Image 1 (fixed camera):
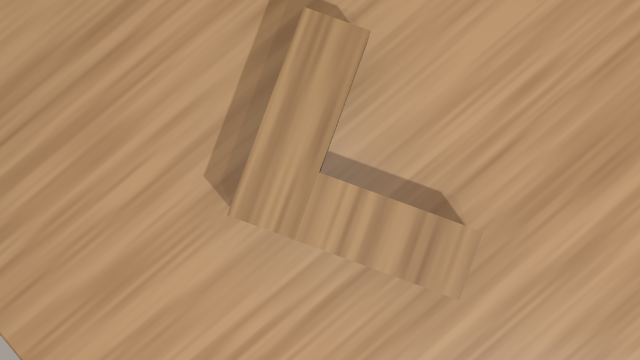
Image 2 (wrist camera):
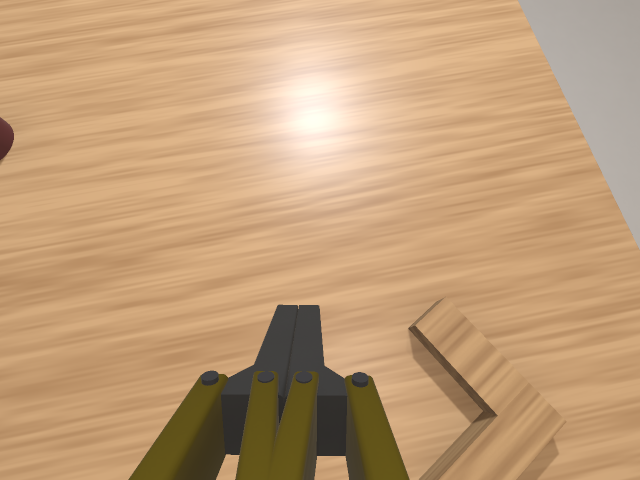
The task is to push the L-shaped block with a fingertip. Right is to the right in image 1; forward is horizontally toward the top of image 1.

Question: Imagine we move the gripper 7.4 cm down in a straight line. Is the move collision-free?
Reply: Yes.
